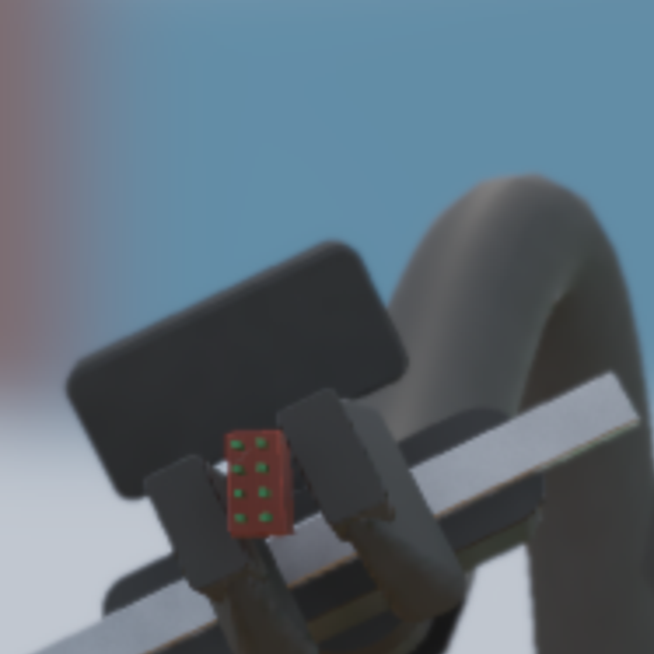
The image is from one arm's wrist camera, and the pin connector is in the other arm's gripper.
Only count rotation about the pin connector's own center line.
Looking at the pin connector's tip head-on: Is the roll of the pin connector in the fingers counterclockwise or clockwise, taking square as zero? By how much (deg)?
Clockwise, 23°
